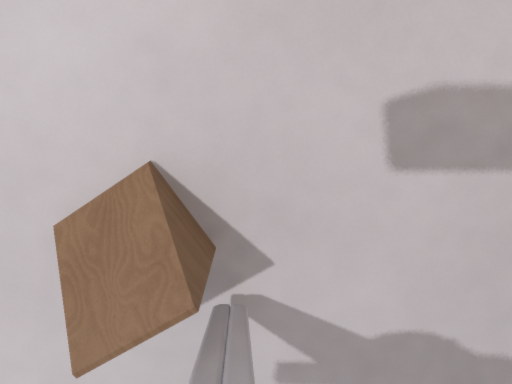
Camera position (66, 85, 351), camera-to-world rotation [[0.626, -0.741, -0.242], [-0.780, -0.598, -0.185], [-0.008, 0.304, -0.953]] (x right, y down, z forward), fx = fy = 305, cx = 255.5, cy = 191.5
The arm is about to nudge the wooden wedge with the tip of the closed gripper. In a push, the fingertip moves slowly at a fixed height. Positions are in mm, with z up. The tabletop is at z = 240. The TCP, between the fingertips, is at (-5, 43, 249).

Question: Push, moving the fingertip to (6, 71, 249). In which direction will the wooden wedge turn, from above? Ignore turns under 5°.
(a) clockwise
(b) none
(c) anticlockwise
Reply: c

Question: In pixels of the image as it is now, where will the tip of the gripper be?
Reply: (187, 250)

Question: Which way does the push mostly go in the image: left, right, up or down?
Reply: up

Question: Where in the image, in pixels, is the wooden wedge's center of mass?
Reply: (134, 264)

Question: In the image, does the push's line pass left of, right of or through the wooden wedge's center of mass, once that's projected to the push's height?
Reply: Right of it
